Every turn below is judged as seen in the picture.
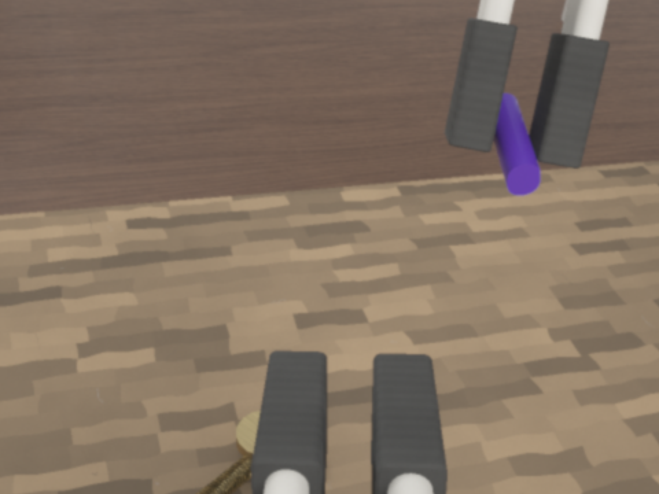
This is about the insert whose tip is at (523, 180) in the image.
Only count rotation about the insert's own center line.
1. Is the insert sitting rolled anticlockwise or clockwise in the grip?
anticlockwise
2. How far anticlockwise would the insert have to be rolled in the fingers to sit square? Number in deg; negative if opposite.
-12.5
